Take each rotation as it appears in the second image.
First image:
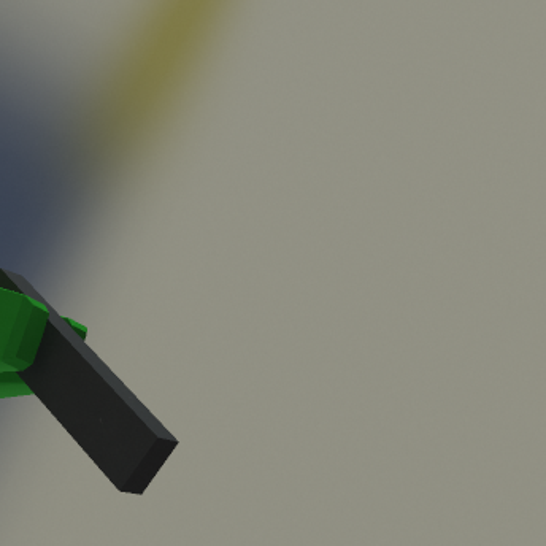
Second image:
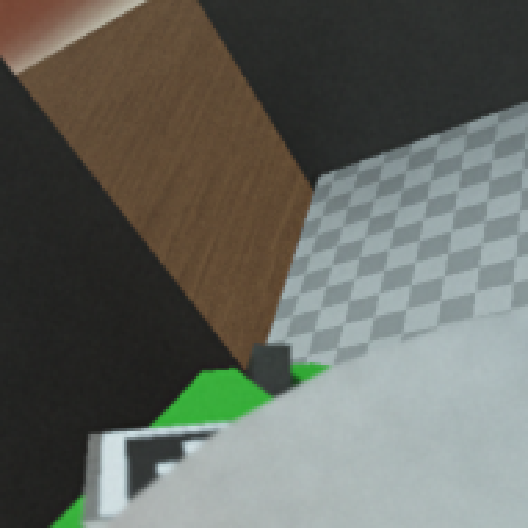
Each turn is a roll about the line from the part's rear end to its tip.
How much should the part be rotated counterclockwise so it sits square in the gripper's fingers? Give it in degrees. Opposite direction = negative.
+7
